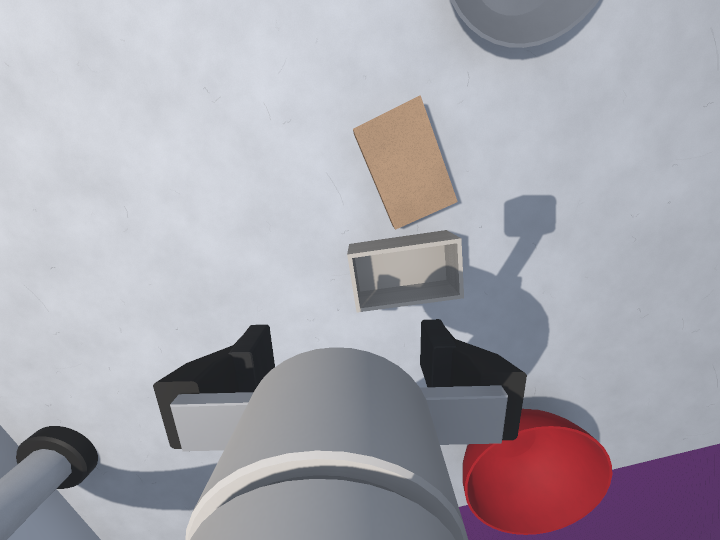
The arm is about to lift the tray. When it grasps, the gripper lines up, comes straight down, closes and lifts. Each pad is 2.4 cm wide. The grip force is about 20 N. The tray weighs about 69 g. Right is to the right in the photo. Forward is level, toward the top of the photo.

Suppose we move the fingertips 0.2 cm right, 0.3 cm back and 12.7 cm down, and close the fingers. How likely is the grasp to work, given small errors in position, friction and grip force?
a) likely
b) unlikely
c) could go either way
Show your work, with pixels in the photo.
Open fingertips: (314, 275) and (395, 273)
Their height above the table: 5.4 cm
Way in: clear.
Between the pads: nothing. They close 0.5 cm short of it.
Answer: b

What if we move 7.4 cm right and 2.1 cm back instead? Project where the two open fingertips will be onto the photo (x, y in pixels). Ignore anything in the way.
(415, 382) and (557, 378)

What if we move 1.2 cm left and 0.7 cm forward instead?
(247, 335) and (396, 330)
